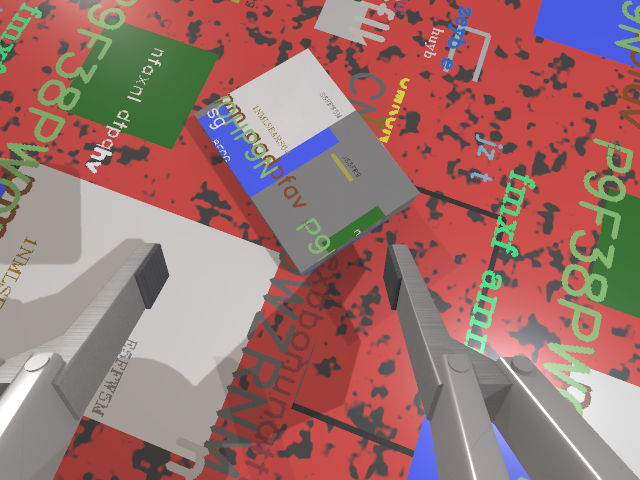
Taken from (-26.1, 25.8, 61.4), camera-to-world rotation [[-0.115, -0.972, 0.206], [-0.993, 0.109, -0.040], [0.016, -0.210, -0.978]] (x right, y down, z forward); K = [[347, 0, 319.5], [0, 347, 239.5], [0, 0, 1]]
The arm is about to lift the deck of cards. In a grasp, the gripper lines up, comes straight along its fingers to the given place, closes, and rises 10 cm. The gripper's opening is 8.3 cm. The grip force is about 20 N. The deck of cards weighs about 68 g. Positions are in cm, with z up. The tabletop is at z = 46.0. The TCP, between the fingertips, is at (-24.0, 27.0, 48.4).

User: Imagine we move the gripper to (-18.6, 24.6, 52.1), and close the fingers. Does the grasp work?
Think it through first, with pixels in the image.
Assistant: Open fingertips: (191, 59) and (458, 63)
Their height above the table: 6.1 cm
Way in: clear.
Between the pads: nothing. They close 5.4 cm short of it.
Answer: No.
